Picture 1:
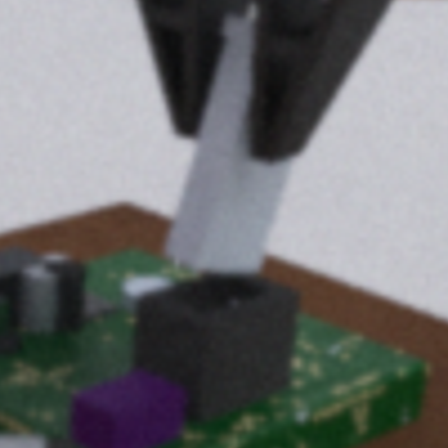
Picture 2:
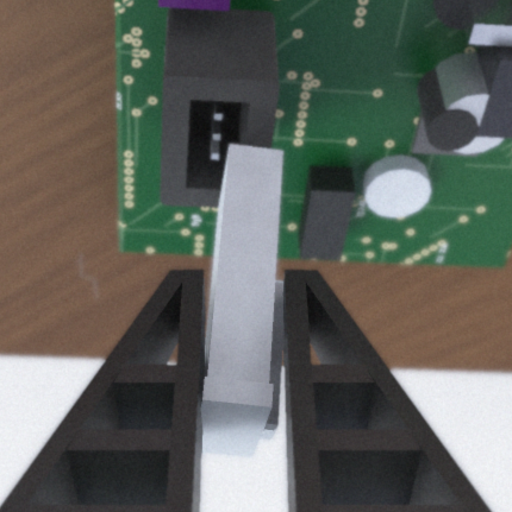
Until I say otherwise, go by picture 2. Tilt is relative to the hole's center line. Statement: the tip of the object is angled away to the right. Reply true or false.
true

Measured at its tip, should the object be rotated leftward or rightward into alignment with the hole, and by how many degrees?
Leftward, 5°

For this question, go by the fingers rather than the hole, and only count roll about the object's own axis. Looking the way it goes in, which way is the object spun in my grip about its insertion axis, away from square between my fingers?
Clockwise

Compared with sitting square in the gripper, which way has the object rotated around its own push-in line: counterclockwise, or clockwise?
It has rotated clockwise, by 7 degrees.

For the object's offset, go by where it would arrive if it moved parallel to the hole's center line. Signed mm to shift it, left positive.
3.1 mm

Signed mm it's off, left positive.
-3.1 mm

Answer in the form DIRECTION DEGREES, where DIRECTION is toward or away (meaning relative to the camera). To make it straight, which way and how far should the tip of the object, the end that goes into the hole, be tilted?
away 12

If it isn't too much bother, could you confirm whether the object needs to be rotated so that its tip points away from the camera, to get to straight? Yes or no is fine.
Yes

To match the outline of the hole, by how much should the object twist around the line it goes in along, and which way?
Anticlockwise, 3°.

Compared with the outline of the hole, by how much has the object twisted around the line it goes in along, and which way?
Clockwise, 3°.

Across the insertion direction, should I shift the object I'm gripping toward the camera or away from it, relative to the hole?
I should shift it toward the camera.
